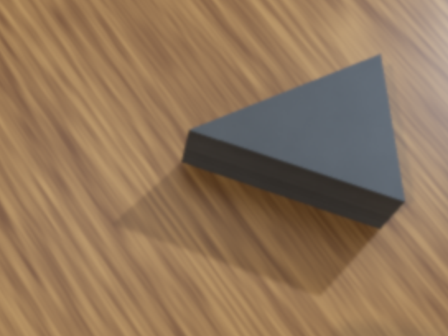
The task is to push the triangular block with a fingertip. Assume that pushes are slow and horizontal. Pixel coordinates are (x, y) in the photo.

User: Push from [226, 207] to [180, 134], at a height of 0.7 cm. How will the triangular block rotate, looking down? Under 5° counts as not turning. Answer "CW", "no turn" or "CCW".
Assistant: CW
